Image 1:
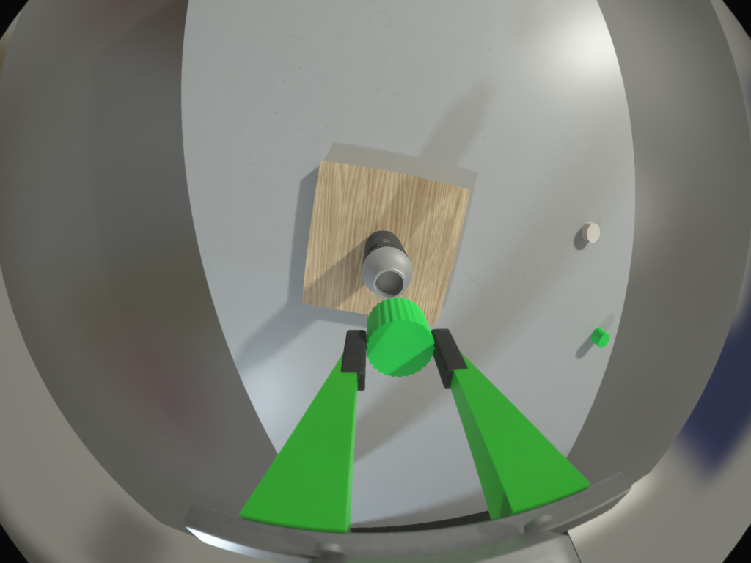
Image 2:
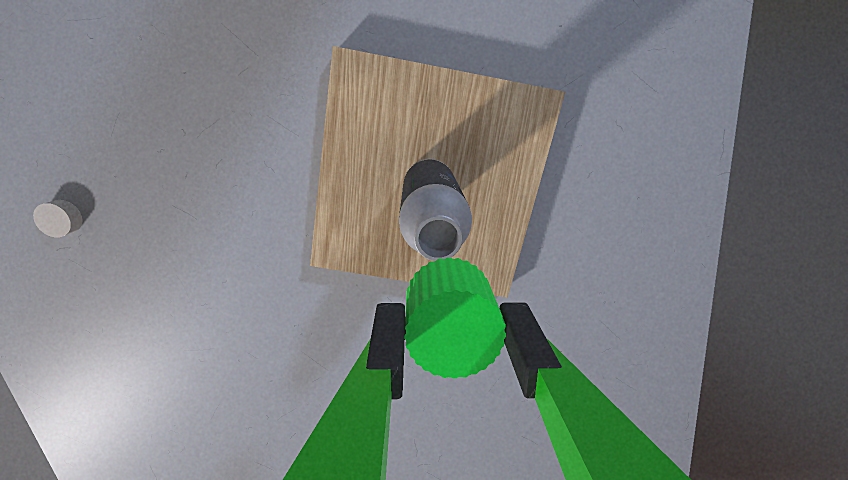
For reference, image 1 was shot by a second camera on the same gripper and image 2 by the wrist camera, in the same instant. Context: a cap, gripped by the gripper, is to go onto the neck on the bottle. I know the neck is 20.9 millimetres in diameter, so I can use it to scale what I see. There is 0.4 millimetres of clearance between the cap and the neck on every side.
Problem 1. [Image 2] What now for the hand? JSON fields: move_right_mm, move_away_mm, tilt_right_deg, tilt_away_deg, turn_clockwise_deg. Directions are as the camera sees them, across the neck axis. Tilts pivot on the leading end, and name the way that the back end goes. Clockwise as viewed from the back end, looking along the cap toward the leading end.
{"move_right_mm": 0.0, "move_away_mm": 0.0, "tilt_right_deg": 0, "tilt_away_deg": 0, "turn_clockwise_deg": 0}
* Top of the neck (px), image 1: (389, 284)
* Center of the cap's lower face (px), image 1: (396, 324)
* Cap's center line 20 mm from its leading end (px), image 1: (400, 348)
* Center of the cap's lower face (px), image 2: (448, 296)
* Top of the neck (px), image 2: (438, 239)
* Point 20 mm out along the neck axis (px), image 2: (441, 256)
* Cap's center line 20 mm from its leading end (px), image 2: (454, 333)
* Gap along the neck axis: 52.4 mm
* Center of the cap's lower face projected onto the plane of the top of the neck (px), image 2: (438, 238)
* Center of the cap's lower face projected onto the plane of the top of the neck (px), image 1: (389, 284)
